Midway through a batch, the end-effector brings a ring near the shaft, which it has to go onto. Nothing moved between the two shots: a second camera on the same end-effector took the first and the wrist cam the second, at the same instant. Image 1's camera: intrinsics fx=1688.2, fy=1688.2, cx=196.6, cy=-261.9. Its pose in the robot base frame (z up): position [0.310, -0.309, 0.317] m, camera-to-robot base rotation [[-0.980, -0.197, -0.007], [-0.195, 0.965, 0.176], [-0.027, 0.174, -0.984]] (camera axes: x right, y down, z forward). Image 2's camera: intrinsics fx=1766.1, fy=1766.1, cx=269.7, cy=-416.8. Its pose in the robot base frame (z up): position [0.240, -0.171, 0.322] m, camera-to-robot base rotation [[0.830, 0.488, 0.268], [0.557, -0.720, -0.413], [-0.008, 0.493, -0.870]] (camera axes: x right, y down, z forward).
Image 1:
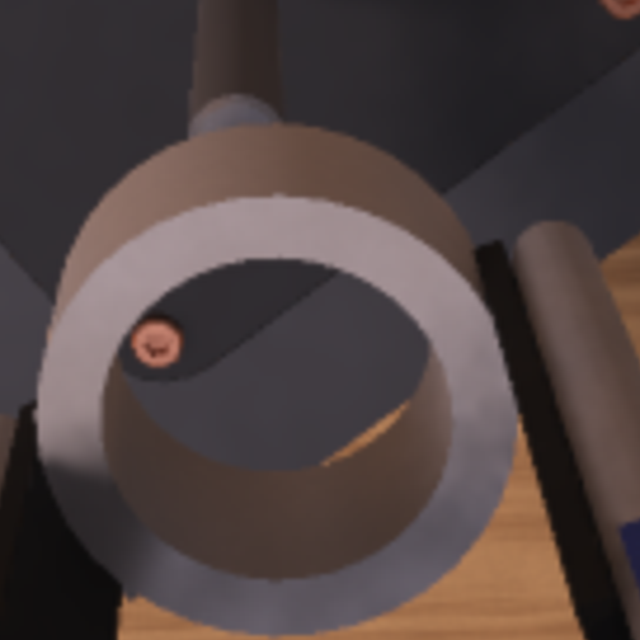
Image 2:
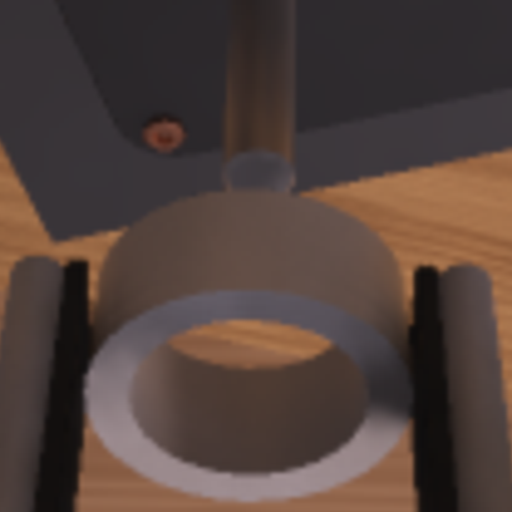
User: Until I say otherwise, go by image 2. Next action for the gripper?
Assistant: Move the ring 4.3 mm to the far side. Then push it straight on.
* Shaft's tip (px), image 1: (237, 145)
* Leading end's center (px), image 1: (273, 326)
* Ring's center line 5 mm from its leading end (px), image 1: (274, 378)
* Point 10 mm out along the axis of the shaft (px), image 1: (236, 219)
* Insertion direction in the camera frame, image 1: [0.03, -0.17, 0.98]
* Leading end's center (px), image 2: (251, 294)
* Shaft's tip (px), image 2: (258, 180)
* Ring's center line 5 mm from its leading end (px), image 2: (249, 353)
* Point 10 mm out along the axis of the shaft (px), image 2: (257, 282)
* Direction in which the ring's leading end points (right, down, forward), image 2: [0.01, -0.49, 0.87]
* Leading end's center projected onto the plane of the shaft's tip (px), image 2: (254, 143)
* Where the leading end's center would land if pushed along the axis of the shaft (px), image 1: (269, 203)

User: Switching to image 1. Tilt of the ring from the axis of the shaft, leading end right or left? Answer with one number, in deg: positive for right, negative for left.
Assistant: 0
